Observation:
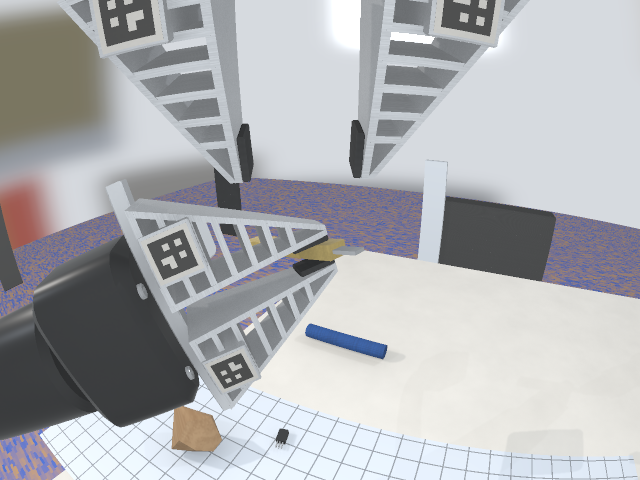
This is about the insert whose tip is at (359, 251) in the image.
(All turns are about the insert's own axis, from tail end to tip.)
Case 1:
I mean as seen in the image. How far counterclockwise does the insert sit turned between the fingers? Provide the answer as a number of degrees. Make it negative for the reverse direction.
-12

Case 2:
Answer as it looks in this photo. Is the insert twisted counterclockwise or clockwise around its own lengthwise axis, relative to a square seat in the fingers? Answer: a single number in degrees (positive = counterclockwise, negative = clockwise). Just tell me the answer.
-12
